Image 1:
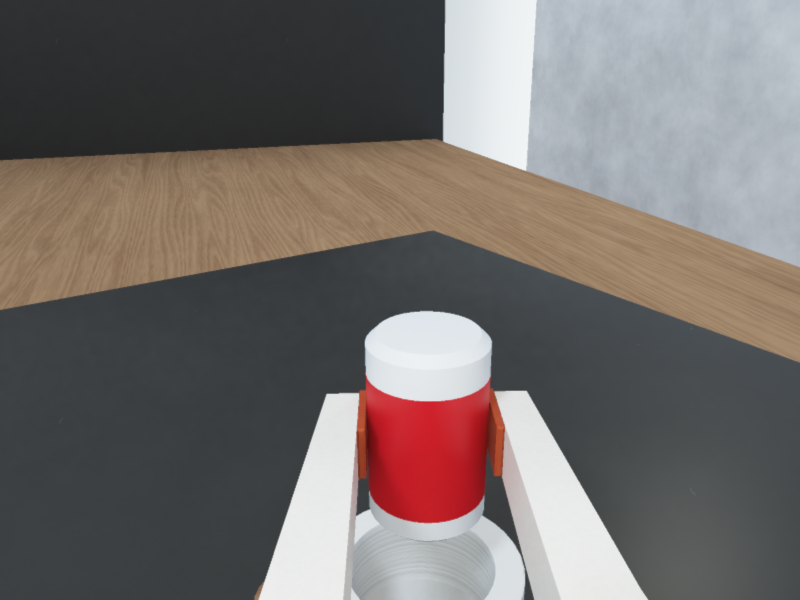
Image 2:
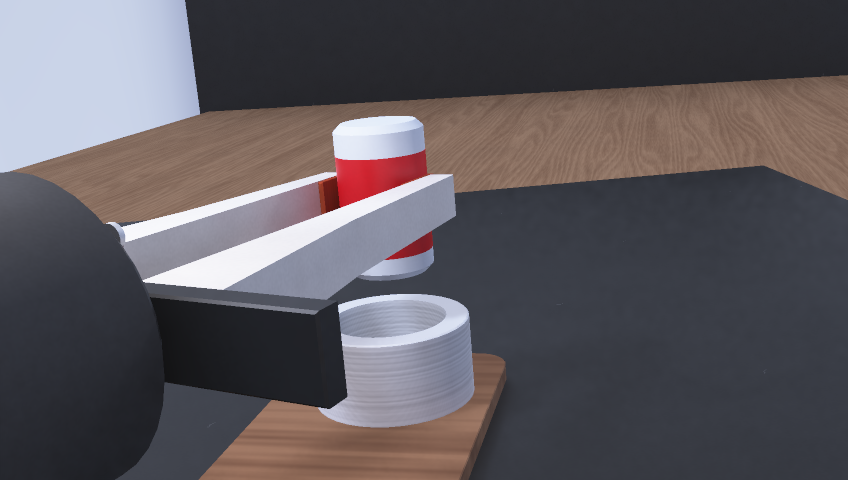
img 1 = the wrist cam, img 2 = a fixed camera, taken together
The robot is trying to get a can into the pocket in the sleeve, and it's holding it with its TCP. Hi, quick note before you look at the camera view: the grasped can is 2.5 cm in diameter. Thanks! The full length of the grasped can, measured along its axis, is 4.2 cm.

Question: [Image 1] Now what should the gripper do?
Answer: It's lined up and straight, so guide it straight in.
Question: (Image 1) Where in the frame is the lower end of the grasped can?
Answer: (426, 508)
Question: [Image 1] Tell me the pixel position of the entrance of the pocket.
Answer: (421, 564)
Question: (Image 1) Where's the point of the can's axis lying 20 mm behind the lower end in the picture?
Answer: (427, 430)
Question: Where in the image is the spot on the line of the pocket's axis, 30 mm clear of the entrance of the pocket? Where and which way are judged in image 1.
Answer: (421, 450)
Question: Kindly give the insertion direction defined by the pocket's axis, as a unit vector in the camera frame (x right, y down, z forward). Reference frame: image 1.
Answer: [0.01, 0.93, 0.36]
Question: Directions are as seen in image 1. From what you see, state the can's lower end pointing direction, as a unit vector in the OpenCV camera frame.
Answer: [0.01, 0.93, 0.36]
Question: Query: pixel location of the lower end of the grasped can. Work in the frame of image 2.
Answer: (390, 270)
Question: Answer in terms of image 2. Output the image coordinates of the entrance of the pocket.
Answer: (388, 317)
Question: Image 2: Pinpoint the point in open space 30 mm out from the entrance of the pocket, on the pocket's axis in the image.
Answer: (379, 215)
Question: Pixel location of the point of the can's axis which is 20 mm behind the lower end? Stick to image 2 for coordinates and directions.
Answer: (384, 201)
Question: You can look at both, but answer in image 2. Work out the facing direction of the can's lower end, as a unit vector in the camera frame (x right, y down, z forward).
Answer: [0.08, 0.97, 0.24]
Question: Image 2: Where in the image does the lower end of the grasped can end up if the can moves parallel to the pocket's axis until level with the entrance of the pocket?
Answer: (395, 316)
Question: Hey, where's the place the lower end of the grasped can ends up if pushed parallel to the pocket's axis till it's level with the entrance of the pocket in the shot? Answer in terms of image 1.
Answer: (426, 559)
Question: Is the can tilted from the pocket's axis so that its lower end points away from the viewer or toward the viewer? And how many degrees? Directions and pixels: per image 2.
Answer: 0°
